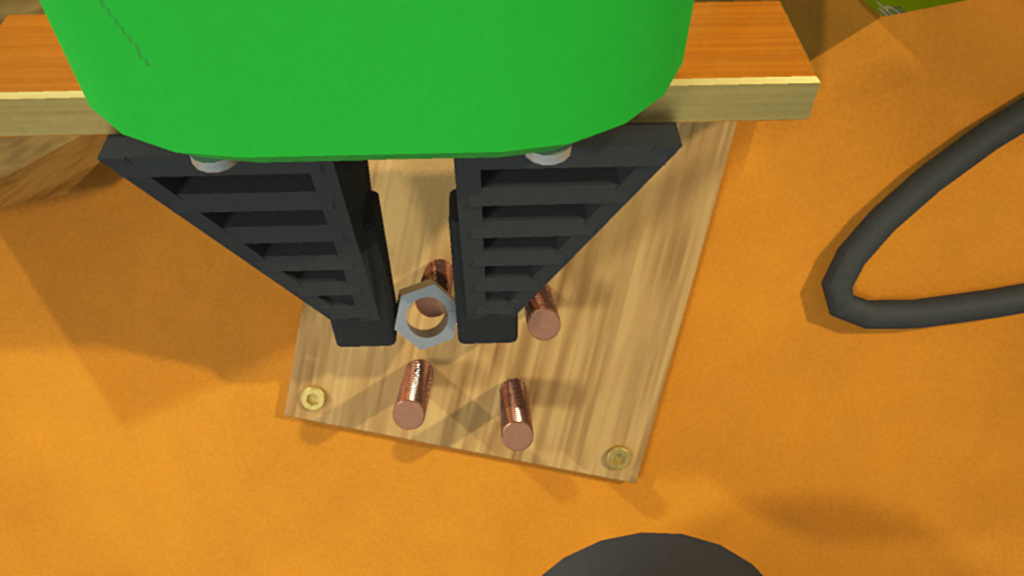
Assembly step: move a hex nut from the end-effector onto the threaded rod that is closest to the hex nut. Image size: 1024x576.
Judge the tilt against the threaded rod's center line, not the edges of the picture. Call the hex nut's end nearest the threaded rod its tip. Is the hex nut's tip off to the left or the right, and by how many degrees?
The left, 9°
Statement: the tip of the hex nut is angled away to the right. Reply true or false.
false
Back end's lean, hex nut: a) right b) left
a
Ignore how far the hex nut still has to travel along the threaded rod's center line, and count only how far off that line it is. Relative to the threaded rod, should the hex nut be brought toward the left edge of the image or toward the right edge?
It should be brought toward the right edge.
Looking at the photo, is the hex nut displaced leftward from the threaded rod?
Yes
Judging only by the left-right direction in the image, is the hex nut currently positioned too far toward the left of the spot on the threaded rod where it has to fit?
Yes
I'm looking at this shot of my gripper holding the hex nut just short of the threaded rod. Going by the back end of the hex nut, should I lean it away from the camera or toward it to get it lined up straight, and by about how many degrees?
Away from the camera, 4°
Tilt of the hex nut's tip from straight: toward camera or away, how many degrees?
Away, 4°
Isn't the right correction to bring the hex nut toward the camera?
Yes
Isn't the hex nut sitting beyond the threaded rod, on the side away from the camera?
Yes
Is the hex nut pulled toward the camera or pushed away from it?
pushed
